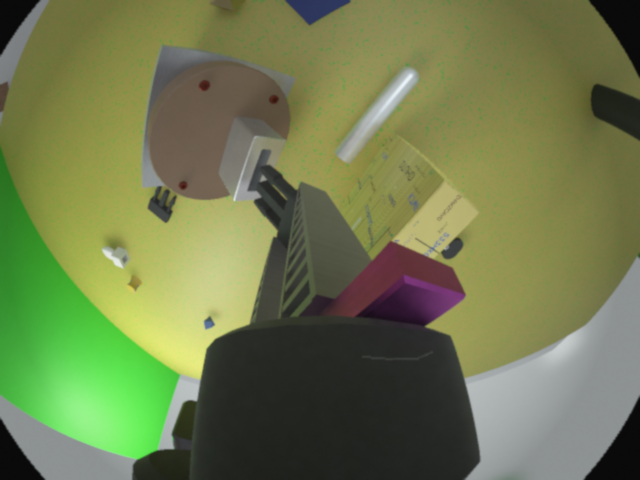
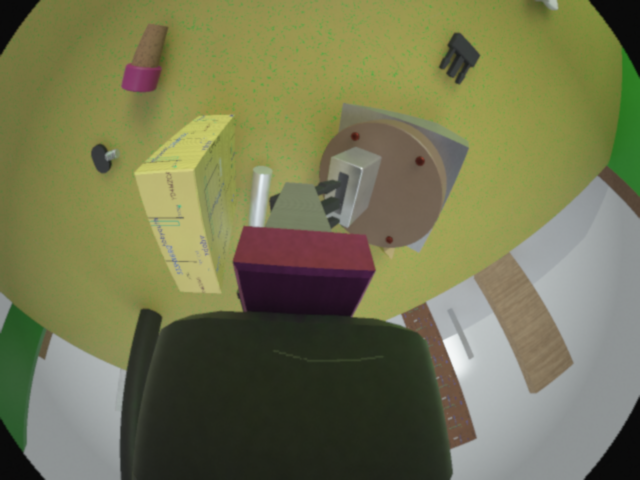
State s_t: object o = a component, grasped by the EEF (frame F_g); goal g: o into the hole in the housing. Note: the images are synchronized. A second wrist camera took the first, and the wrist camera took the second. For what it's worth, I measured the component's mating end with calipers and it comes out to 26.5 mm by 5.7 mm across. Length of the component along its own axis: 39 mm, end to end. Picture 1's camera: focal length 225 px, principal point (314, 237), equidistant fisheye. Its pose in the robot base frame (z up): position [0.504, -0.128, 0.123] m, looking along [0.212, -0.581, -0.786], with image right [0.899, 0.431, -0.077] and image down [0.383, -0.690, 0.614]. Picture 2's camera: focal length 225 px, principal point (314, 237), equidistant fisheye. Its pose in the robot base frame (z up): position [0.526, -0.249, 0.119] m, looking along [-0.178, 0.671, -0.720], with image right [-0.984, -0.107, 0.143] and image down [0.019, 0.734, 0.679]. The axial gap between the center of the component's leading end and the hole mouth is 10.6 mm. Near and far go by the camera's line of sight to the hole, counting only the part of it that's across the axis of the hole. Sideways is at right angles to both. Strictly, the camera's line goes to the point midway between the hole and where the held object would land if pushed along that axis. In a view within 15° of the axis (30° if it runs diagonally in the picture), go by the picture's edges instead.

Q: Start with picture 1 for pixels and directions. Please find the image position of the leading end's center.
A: (261, 184)

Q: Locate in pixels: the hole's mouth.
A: (258, 171)

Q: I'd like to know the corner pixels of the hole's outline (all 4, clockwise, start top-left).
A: (261, 148), (272, 149), (256, 191), (246, 191)

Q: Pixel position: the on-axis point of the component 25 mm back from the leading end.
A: (291, 217)

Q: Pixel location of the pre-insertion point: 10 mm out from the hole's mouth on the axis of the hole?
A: (266, 181)

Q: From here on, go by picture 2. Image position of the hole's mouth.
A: (340, 194)

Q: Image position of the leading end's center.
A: (336, 201)

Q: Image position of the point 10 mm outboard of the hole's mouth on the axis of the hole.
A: (330, 201)

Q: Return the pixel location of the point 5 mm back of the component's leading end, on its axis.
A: (329, 204)

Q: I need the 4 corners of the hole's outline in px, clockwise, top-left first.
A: (339, 171), (349, 175), (340, 215), (331, 211)

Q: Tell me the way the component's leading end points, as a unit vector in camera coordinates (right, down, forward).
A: [0.69, -0.42, 0.60]

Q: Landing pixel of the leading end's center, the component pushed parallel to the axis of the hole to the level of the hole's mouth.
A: (345, 194)

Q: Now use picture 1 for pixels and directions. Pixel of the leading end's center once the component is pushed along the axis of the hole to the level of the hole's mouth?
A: (252, 173)

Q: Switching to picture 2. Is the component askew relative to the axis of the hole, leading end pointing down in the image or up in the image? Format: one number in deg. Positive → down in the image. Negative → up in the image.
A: 7

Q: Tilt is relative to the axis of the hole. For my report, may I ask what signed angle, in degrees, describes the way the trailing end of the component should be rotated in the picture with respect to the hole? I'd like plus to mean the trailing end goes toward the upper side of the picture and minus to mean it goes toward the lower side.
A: -7°

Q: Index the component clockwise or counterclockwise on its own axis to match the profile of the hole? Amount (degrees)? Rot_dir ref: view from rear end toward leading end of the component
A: Clockwise, 12 deg

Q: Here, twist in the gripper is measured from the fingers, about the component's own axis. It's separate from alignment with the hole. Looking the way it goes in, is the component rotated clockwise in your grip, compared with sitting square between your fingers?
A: No

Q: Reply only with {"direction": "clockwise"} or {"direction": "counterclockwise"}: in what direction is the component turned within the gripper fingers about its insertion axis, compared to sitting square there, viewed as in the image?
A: {"direction": "counterclockwise"}

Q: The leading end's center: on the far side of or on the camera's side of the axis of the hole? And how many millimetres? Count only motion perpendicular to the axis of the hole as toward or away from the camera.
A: Camera's side, 3.0 mm

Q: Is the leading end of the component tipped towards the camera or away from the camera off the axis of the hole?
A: Towards

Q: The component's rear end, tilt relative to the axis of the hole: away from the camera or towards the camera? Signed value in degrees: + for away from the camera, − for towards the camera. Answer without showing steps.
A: 4

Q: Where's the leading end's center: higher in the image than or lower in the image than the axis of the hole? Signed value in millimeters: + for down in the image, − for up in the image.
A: 2.0

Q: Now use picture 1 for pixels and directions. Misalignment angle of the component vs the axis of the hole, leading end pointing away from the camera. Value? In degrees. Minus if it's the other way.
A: -7

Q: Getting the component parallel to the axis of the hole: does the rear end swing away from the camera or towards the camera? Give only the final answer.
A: Towards
